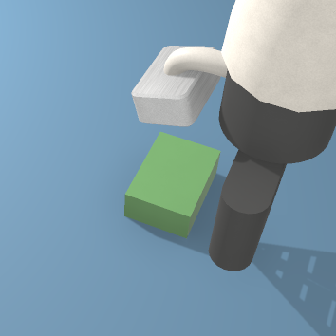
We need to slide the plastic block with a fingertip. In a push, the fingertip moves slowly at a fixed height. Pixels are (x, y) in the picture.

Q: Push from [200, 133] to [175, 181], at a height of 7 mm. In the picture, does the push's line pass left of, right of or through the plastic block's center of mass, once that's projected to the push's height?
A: Through it

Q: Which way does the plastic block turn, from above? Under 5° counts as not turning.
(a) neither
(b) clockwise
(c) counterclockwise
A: a
